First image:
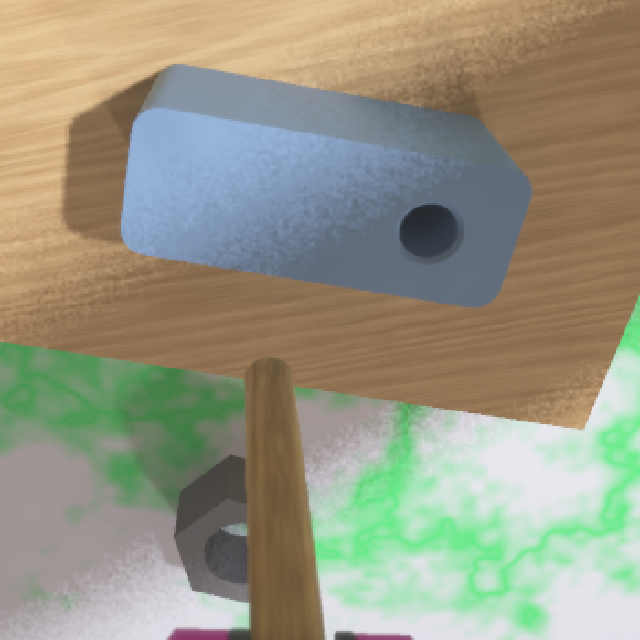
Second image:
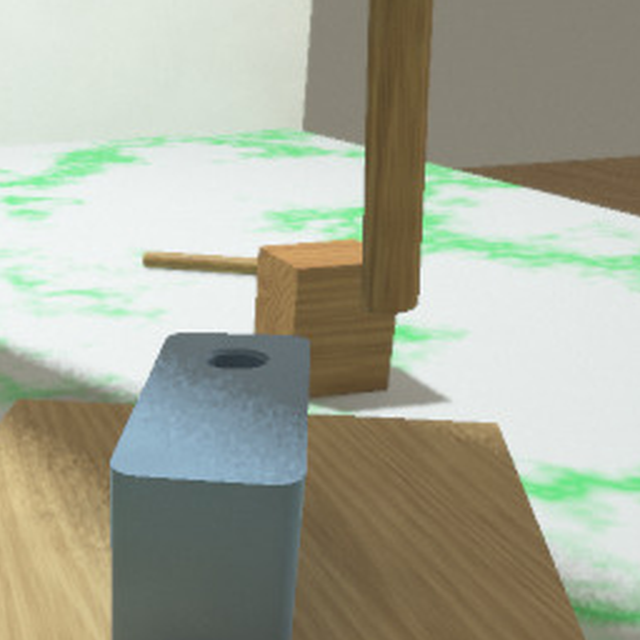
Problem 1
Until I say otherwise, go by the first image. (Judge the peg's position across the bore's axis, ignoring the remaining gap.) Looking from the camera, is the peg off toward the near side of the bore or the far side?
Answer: Far side
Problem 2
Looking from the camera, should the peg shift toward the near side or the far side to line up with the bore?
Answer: Near side
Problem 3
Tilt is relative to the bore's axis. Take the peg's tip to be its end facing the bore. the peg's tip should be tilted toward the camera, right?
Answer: yes
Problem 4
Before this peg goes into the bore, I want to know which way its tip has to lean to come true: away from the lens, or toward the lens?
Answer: Toward the lens
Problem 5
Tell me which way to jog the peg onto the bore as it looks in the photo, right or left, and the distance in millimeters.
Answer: Right, 34.1 millimeters
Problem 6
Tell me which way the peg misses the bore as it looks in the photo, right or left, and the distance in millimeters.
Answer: Left, 34.1 millimeters
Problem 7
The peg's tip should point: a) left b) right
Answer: b
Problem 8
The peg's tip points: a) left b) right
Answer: a
